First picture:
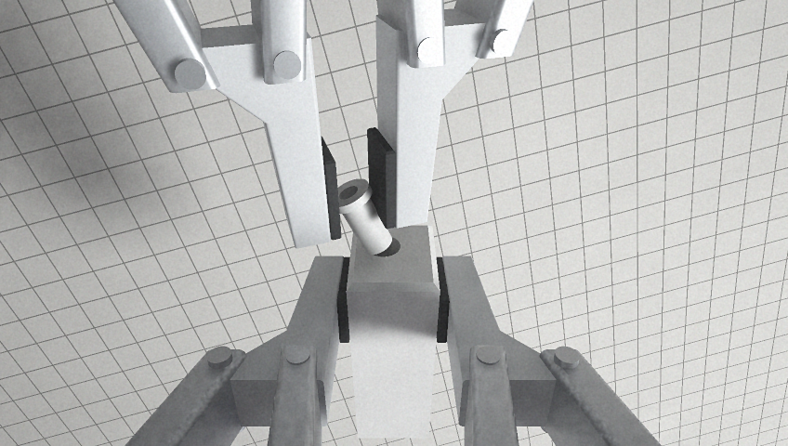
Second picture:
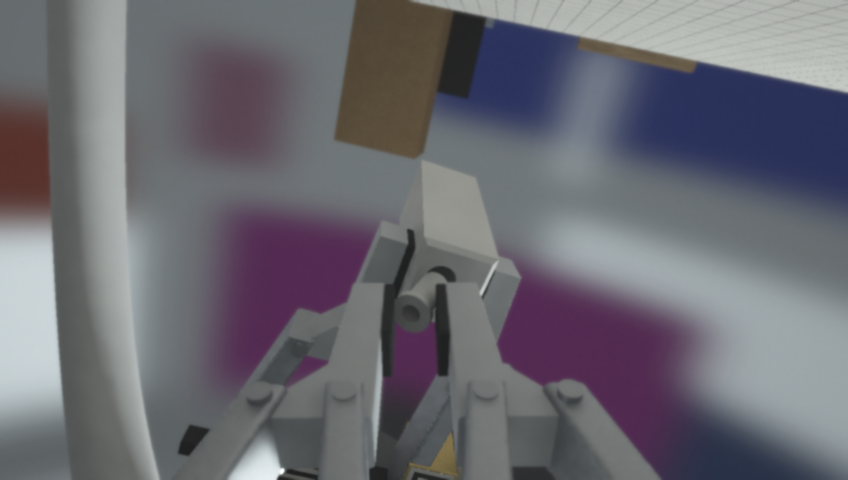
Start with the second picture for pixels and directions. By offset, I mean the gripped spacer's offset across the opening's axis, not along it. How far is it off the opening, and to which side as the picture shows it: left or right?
1.6 mm to the left

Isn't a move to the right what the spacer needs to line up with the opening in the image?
Yes

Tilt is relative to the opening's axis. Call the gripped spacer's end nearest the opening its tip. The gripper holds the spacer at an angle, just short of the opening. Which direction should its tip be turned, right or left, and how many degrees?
Left, 22 degrees

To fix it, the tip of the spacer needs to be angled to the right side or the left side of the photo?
It needs to be angled to the left side.

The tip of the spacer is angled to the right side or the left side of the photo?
It is angled to the right side.

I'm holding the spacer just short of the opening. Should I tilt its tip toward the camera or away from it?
Toward the camera.

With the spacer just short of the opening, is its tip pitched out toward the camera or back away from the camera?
Back away from the camera

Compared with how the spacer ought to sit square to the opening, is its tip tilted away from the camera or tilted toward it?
Away from the camera
